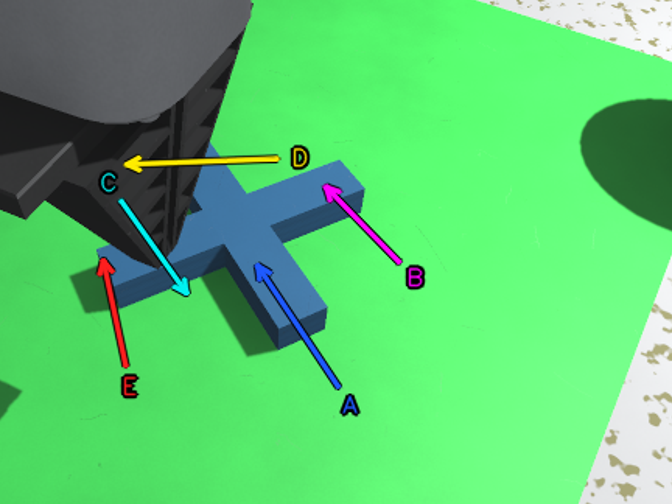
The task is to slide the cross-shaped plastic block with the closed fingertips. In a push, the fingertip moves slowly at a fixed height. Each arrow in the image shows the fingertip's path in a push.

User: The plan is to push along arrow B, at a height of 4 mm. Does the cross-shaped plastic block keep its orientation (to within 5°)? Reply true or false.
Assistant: false
